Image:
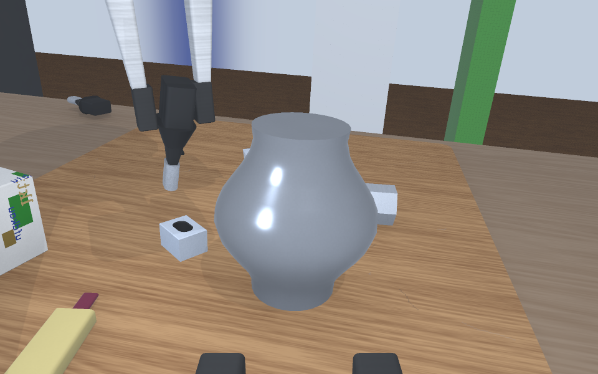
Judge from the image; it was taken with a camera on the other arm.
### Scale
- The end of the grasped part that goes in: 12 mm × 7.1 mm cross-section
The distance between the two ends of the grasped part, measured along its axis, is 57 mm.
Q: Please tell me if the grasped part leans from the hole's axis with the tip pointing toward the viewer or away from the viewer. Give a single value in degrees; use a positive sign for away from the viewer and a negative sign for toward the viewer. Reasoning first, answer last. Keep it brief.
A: If it were straight, the grasped part would be seen about 66° from end-on
It's seen about 63° from end-on
Its rear end leans 66 - 63 = 3° toward the viewer, so its tip points away from the viewer
Answer: +3

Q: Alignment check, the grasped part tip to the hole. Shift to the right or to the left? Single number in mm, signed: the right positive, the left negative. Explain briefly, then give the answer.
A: Tip at (169, 185), hole at (182, 226)
Gap along the axis ≈ 18.9 mm
Pushed straight in, it lands at (172, 216)
Its miss has a component of 9.8 px to the left
Scale that way ≈ 1.89 px/mm
Offset = 9.8 / 1.89 = 5.2 mm
Answer: +5.2

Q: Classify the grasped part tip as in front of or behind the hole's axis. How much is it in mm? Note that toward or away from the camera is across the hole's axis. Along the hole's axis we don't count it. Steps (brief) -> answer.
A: Tip at (169, 185), hole at (182, 226)
Gap along the axis ≈ 18.9 mm
Pushed straight in, it lands at (172, 216)
Its miss has a component of 10.4 px away from the viewer
Scale that way ≈ 0.86 px/mm
Offset = 10.4 / 0.86 = 12.1 mm
Answer: 12.1 mm behind

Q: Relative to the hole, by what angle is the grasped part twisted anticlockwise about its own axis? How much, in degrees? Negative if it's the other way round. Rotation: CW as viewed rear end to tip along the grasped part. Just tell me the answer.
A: -18

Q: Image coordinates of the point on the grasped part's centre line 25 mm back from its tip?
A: (173, 143)

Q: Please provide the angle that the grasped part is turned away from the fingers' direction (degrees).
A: 13

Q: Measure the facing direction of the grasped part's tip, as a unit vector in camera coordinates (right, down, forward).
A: [-0.20, 0.88, 0.42]
